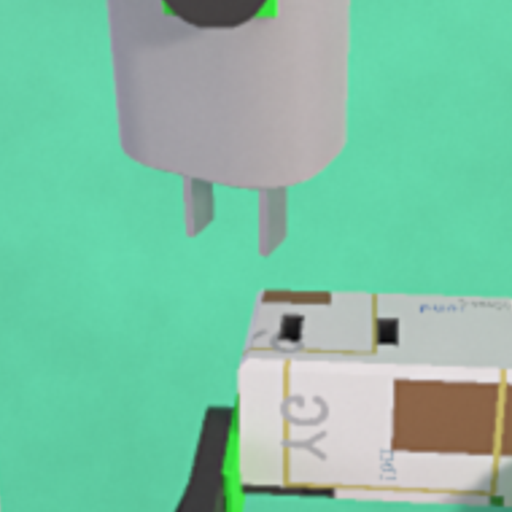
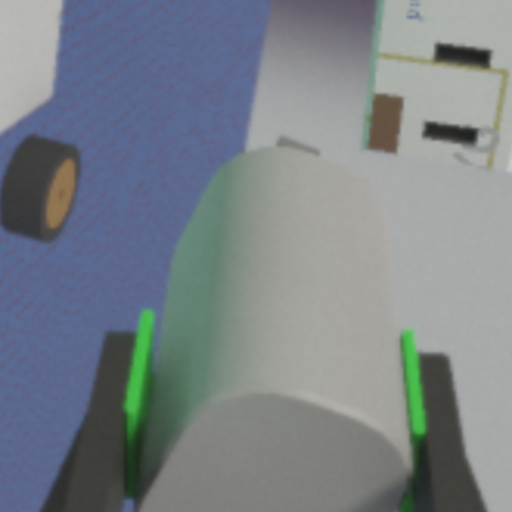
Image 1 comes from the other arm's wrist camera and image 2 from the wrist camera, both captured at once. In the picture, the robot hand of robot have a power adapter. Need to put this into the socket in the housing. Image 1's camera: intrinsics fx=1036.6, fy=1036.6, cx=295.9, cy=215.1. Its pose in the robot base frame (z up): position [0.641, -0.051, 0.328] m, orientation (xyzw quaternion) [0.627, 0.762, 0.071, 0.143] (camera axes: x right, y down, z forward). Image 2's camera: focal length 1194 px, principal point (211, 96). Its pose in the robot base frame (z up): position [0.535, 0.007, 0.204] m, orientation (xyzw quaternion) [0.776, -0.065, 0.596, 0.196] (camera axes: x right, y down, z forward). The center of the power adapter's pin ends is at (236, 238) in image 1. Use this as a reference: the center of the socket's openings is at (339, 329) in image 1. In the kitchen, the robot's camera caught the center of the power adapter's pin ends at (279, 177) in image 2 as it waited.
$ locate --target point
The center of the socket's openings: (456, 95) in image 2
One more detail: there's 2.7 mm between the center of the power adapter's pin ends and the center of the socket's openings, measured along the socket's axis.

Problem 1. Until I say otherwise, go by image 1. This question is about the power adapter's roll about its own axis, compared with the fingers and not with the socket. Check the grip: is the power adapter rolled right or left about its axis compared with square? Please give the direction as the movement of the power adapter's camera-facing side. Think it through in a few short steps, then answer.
Across its tip, its midline runs from (196, 228) to (277, 249)
Square in the fingers, that would run from (190, 236) to (282, 240)
So it's rolled about 21° left
Final answer: left
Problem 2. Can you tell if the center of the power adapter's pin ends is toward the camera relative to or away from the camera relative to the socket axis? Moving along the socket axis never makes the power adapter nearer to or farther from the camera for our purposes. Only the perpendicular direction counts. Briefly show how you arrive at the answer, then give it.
Image 1: tip at (236, 238), socket at (339, 329)
Image 2: tip at (279, 177), socket at (456, 95)
Let g be the gap along the axis, d the offset away from image 1's camera, and s the offset to the right in image 1
s ≈ -14.6 mm
In image 1 it looks 13.5 mm out along the axis: 0.89 g + 0.46 d + 0.03 s = 13.5
In image 2 it looks -24.4 mm across the axis (right is positive): -1.0 d - 0.04 s = -24.4
Solving: g = 2.7 mm, d = 25.0 mm
Final answer: away
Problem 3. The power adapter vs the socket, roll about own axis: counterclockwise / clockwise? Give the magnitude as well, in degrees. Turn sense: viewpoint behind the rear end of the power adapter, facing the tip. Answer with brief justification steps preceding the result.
Across its tip, its midline runs from (196, 228) to (277, 249)
Matched to the socket, that would run from (190, 236) to (282, 240)
So it's rolled about 21° clockwise
Final answer: 21° clockwise
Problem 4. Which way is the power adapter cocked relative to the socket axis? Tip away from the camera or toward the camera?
away
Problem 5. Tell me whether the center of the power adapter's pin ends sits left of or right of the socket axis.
left
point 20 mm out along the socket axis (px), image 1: (342, 187)
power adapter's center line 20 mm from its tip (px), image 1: (232, 120)
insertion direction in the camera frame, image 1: [-0.01, 0.93, 0.36]
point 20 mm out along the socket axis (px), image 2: (447, 172)
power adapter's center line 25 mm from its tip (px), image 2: (276, 284)
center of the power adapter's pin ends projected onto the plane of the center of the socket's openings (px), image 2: (283, 167)
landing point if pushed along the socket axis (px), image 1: (236, 254)
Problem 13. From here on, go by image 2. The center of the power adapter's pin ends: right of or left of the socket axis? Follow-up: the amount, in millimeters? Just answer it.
22.2 mm left
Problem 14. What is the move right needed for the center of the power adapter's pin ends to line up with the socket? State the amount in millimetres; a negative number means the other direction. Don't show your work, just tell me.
+22.2
